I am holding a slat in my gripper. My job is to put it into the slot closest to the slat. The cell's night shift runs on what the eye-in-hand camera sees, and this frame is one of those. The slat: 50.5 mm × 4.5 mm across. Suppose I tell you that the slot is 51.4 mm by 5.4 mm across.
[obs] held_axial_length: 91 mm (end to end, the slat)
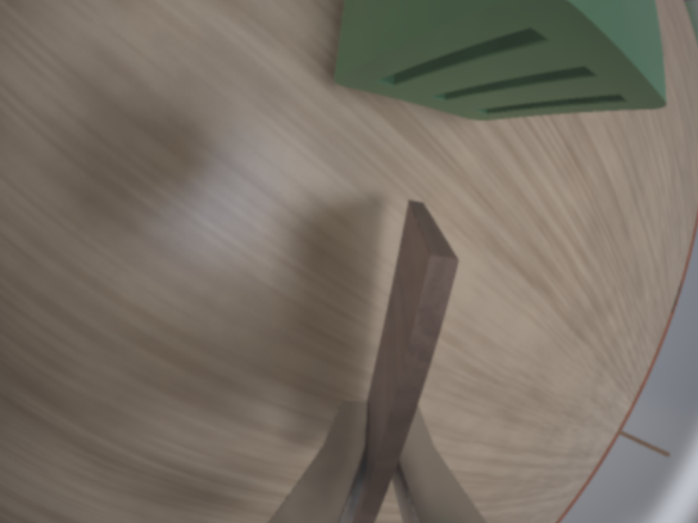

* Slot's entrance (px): [445, 62]
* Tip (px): [426, 220]
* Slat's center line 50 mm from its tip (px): [384, 401]
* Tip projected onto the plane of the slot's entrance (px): [440, 61]
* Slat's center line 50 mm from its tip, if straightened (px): [397, 417]
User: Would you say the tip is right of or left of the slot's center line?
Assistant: Left
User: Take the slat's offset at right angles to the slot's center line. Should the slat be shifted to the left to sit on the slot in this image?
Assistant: No
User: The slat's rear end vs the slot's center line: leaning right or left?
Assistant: Left
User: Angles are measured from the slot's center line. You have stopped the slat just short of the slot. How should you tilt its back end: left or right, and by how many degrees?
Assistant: Right, 5°
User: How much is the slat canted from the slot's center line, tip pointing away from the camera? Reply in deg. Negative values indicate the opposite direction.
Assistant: -7
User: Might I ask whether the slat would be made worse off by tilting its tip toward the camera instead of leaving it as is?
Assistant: Yes
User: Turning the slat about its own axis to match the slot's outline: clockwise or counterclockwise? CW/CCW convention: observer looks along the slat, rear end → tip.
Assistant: Clockwise
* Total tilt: 8°
